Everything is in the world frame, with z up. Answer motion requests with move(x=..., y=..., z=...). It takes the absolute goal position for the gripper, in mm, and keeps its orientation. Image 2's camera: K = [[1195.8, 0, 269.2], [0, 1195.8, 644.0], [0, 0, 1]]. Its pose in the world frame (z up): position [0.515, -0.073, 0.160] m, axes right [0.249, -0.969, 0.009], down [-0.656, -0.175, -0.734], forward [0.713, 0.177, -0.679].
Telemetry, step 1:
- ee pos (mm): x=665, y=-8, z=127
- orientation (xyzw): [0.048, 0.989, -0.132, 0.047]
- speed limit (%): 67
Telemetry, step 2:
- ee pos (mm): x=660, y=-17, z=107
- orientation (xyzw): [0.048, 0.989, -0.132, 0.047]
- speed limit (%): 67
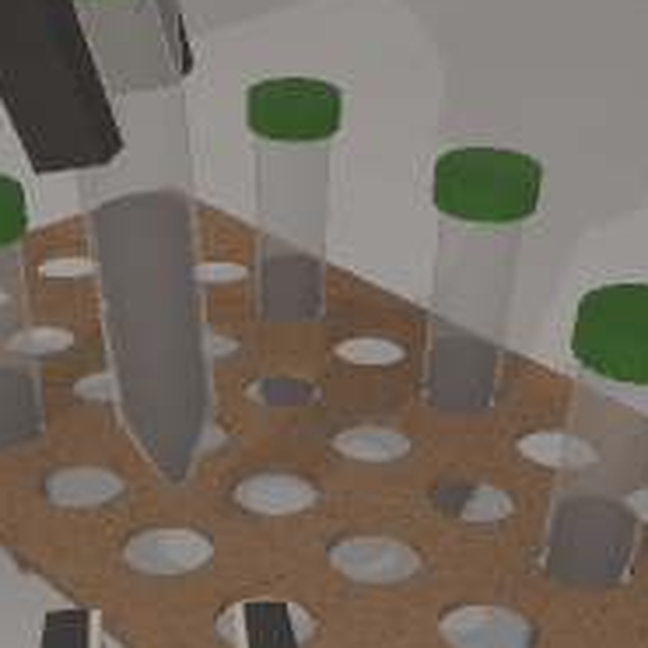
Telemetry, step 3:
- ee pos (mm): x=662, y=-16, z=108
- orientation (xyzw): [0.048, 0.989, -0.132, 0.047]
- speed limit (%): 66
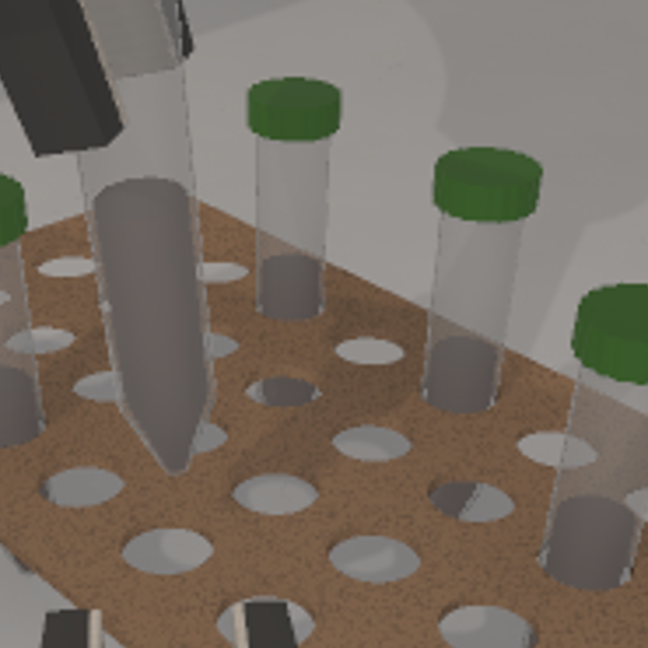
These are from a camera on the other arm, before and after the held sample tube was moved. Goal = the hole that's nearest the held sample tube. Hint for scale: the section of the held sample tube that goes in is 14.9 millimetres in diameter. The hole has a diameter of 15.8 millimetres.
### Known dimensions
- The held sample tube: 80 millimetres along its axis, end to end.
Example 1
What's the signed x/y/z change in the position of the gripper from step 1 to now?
x=-3, y=-8, z=-19
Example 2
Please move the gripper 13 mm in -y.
move(x=662, y=-29, z=108)
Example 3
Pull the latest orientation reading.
[0.048, 0.989, -0.132, 0.047]
